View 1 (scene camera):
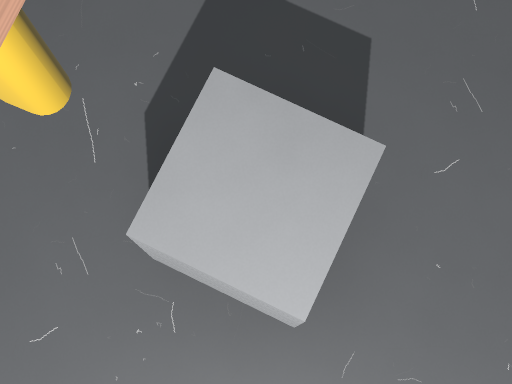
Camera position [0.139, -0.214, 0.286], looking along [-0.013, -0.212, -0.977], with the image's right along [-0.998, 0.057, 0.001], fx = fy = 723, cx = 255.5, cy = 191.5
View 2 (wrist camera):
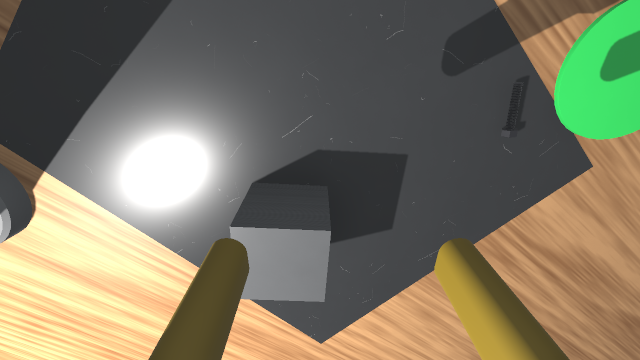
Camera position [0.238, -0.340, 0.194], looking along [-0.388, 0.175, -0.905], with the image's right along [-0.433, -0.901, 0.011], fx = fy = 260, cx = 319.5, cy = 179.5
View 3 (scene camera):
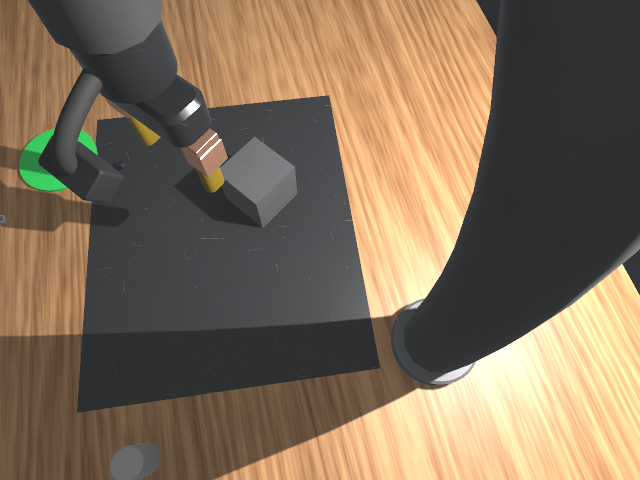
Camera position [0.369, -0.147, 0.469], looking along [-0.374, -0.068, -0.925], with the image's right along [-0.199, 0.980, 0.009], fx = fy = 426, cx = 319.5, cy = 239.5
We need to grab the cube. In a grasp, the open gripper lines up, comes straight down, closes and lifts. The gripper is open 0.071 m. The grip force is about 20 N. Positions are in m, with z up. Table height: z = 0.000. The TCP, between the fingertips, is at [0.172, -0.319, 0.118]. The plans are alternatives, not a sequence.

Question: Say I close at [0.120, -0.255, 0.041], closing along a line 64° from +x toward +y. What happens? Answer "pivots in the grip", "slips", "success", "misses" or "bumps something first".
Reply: success

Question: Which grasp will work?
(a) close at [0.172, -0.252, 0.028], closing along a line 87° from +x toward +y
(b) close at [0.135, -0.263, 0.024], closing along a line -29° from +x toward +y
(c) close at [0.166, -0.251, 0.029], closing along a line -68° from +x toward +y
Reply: (b)

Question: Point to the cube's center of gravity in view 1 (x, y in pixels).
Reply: [257, 208]

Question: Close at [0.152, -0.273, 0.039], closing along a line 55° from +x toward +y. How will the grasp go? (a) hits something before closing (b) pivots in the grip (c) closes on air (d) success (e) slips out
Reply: d

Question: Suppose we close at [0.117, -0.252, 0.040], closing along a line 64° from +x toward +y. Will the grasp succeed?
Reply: Yes

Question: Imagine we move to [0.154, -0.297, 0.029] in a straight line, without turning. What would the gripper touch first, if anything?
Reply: The cube

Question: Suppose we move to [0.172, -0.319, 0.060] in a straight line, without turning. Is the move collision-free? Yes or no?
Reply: Yes

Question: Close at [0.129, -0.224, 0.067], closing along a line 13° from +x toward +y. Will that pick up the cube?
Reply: No.

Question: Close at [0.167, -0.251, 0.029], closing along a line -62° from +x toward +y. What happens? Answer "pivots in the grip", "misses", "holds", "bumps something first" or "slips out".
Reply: slips out

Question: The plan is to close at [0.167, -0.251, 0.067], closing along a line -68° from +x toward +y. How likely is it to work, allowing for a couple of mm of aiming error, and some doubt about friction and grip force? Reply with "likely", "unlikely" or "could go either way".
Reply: unlikely
